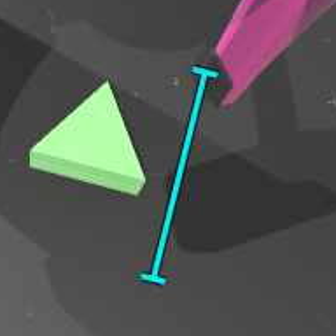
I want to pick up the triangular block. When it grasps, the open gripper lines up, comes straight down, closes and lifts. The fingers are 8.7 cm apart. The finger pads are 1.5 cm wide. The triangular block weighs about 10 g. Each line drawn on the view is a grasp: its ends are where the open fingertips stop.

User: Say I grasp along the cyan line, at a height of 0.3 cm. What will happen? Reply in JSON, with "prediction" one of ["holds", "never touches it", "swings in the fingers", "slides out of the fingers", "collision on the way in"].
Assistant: {"prediction": "never touches it"}
